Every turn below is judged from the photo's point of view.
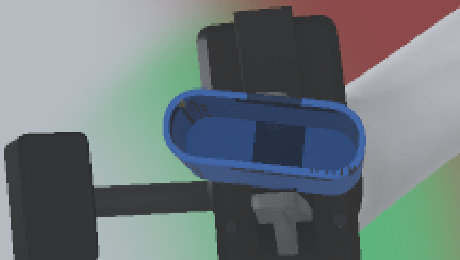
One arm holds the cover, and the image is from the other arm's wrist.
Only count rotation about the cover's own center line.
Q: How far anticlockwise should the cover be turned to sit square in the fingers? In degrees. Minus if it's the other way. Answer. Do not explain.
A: +11

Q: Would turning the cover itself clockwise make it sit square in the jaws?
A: No
